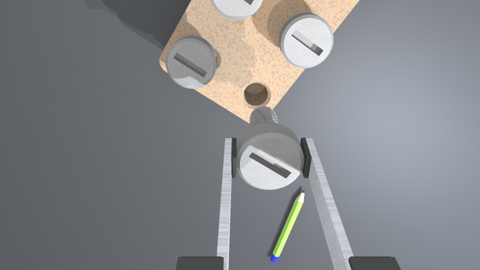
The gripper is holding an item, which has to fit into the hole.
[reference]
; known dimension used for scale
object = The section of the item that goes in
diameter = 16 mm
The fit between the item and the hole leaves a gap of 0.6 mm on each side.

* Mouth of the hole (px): (255, 95)
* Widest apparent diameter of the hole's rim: 24 px
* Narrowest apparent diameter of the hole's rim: 23 px
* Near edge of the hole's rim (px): (254, 83)
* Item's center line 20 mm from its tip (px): (265, 134)
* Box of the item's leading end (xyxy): [250, 106, 275, 129]
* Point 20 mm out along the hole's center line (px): (257, 106)
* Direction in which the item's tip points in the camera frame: [0.00, -0.47, 0.88]
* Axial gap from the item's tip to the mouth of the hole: 0.0401 m
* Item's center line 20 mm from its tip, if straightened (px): (265, 134)
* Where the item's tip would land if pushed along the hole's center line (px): (259, 94)
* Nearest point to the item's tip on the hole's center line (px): (259, 119)

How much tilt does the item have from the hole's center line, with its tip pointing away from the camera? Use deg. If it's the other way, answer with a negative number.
0.0
